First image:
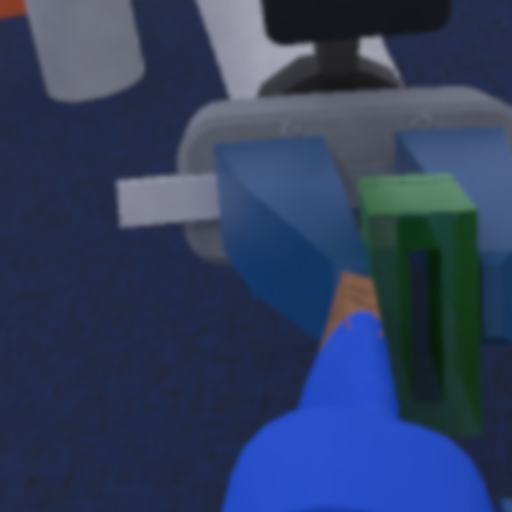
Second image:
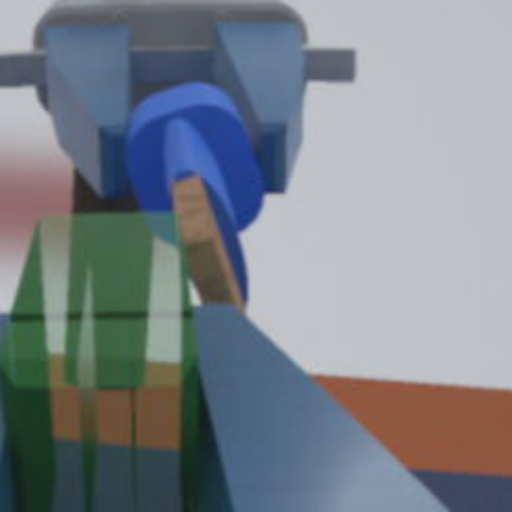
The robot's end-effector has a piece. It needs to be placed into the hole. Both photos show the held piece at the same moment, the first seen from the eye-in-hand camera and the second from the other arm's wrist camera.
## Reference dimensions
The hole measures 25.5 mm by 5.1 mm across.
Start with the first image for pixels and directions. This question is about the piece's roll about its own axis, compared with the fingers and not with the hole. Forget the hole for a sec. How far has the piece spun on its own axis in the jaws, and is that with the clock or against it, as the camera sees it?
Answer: 19 degrees with the clock

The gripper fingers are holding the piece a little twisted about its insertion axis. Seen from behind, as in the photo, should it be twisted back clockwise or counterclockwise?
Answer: Counterclockwise

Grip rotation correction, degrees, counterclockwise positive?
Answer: +19°

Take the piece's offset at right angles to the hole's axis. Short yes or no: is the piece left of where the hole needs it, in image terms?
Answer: Yes

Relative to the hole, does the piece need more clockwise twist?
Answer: No.

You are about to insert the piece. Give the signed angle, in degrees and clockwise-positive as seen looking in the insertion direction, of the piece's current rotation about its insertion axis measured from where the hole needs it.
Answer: +19°
